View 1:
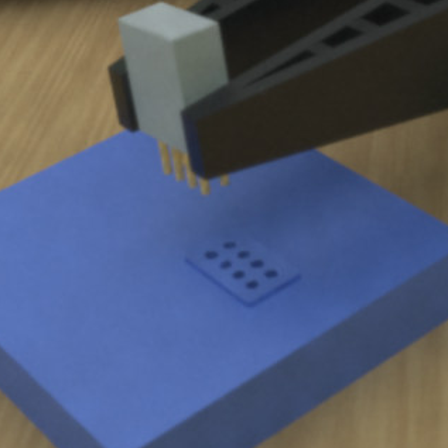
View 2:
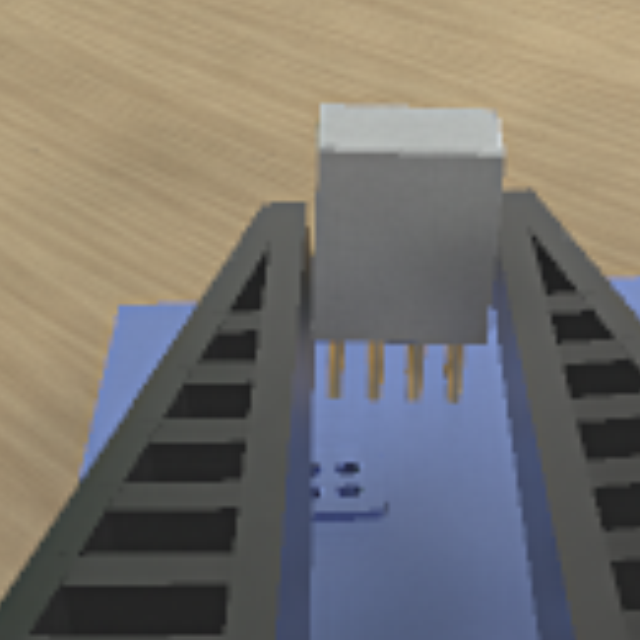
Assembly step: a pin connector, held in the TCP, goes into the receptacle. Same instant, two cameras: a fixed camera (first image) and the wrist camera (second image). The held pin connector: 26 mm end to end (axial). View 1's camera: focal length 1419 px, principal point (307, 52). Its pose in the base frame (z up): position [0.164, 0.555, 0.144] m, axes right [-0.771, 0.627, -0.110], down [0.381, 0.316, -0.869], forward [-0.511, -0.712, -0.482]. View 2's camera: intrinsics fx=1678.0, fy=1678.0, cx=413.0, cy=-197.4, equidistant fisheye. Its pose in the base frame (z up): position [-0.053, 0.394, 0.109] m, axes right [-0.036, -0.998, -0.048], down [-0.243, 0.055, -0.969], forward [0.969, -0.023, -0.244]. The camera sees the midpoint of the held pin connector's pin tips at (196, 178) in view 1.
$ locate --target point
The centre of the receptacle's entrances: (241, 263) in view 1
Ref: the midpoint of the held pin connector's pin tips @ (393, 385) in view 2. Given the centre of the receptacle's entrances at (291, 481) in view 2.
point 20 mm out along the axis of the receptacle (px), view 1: (222, 154)
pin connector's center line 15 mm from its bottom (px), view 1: (179, 90)
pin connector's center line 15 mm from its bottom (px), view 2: (402, 245)
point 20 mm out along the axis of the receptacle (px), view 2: (272, 300)
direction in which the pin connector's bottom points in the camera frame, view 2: [-0.06, 0.96, 0.29]
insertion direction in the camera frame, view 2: [0.05, 0.97, 0.24]
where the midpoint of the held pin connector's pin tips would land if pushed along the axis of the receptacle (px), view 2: (399, 480)
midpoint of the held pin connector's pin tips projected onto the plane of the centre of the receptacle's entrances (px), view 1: (206, 234)
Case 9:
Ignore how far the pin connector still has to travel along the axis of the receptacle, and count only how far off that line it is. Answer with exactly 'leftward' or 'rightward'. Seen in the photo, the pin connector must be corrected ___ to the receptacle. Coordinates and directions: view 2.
leftward
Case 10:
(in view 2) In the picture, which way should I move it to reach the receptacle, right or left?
left
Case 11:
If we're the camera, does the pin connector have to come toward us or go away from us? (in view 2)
away from us
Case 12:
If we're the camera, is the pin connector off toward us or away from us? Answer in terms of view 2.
toward us
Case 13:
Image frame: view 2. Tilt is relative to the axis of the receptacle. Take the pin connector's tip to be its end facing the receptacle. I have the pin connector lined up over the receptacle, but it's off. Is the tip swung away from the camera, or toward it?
Away from the camera.
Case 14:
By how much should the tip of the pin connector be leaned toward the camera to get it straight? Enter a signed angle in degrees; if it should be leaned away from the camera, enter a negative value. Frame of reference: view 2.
3°
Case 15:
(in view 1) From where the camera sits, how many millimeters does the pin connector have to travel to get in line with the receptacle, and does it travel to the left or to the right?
4.5 mm, to the right
